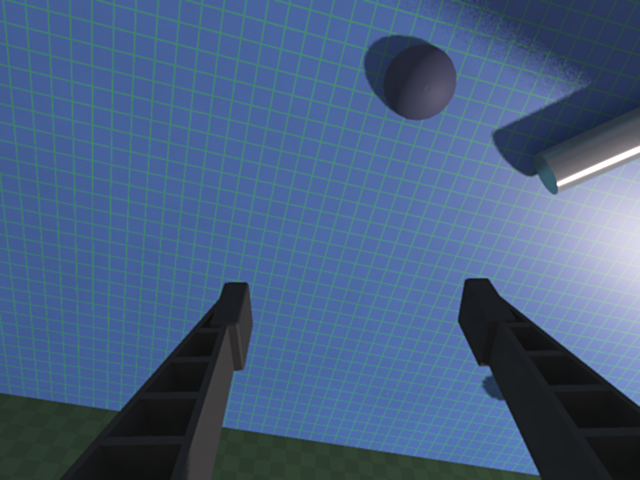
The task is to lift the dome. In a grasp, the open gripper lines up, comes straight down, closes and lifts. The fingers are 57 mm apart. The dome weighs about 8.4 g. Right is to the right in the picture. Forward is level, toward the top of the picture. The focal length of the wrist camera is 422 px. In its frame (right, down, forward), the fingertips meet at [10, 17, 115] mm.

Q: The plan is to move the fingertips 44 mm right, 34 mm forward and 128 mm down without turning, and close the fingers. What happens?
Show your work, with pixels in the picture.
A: Open fingertips: [367, 96] and [479, 94]
Their height above the table: 13 mm
Way in: clear.
The fingers overlap it by 6 mm from their tips.
They meet a corner or a slope.
That's too steep for friction to hold.
Answer: It slips out of the fingers as they lift.
